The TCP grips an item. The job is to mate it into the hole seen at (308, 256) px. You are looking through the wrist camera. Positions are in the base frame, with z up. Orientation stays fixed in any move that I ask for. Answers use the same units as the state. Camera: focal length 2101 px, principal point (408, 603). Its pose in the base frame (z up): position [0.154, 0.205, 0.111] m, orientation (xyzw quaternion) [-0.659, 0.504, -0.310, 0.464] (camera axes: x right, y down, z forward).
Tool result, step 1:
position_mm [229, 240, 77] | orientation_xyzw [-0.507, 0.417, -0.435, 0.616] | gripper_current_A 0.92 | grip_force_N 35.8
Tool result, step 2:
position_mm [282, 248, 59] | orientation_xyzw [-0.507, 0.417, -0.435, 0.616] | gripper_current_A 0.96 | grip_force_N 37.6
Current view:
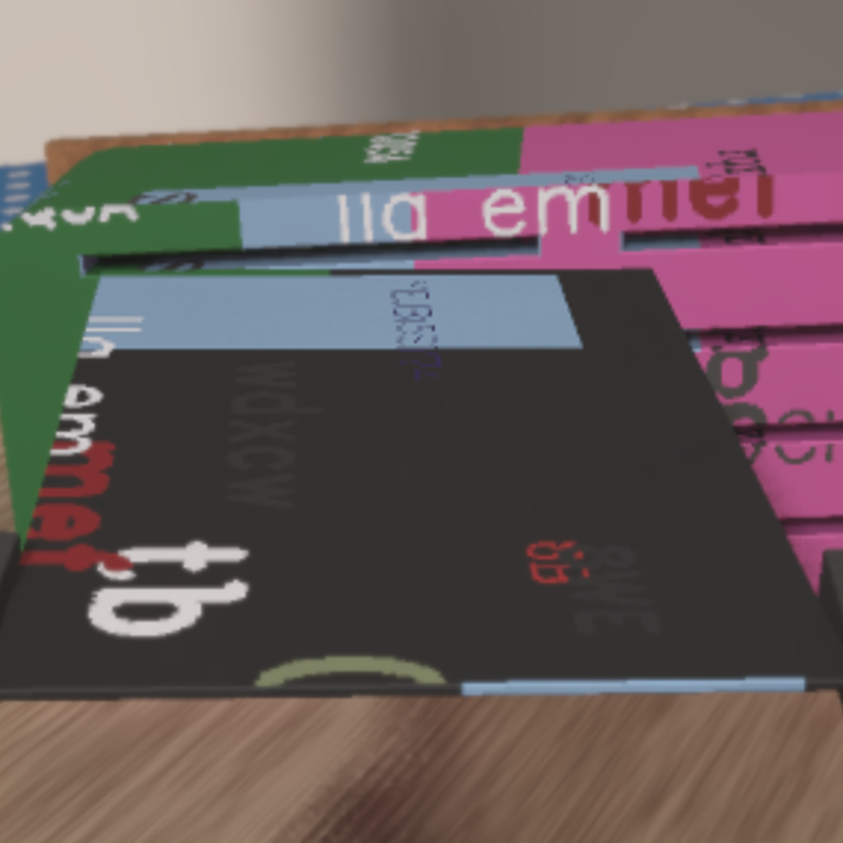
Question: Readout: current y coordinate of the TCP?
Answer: 248
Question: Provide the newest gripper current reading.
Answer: 0.96 A
